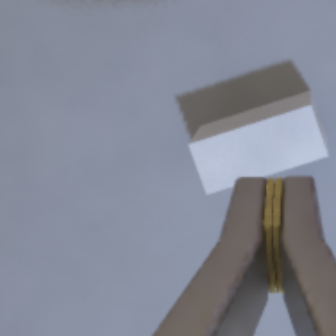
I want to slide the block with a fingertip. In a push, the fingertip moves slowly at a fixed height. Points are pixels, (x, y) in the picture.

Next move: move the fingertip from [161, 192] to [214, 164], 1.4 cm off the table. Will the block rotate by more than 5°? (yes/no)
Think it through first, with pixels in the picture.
In the picture, it goes mostly right.
The center of mass is at [261, 140].
The push's line passes through the center of mass.
Pushing right, through the center of mass, slides it with almost no turn.
Answer: no
